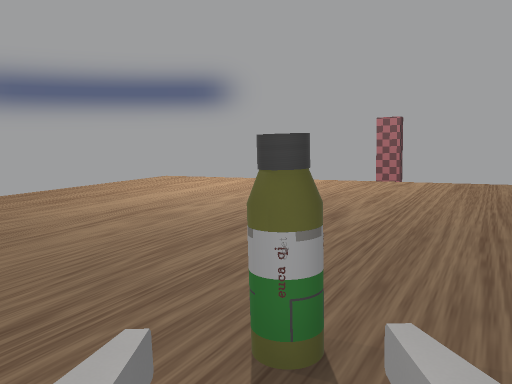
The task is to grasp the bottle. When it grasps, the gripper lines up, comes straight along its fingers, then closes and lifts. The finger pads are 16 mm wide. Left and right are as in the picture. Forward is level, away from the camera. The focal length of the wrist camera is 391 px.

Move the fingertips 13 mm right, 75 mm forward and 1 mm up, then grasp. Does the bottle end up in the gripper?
No.

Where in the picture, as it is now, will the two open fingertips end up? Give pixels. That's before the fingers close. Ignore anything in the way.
(217, 268) and (361, 264)

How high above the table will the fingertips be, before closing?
55 mm
